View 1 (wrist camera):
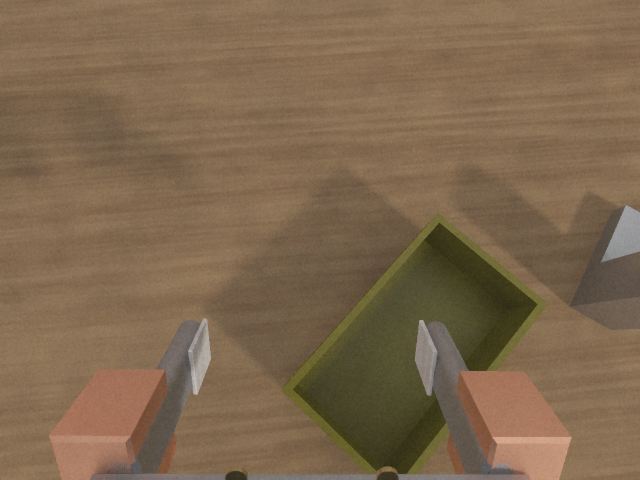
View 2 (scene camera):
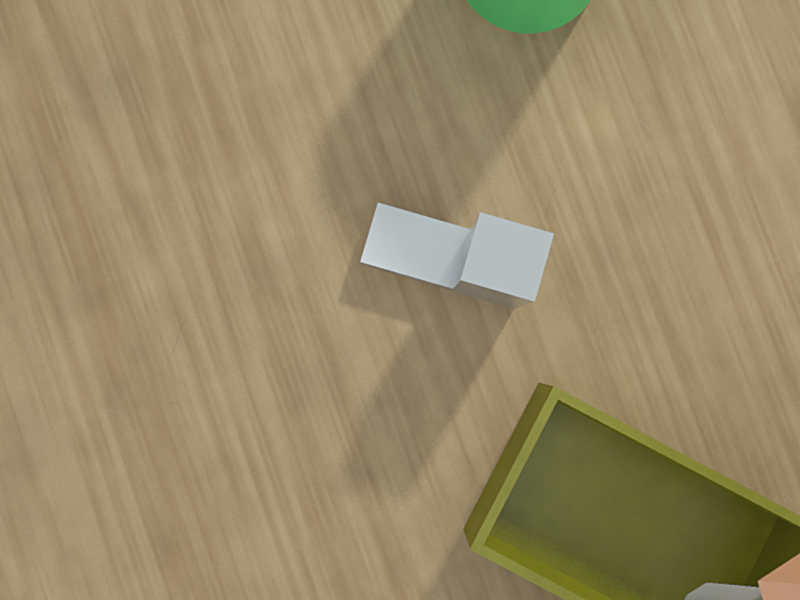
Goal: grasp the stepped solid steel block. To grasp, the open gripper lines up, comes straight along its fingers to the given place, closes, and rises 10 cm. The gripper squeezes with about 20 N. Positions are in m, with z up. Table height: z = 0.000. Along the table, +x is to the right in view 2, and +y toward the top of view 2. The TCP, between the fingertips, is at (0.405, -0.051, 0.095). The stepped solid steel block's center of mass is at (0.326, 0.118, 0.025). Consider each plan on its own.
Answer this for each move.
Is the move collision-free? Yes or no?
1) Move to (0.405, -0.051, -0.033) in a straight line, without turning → No
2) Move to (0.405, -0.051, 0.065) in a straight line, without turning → Yes
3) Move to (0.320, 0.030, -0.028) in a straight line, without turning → No
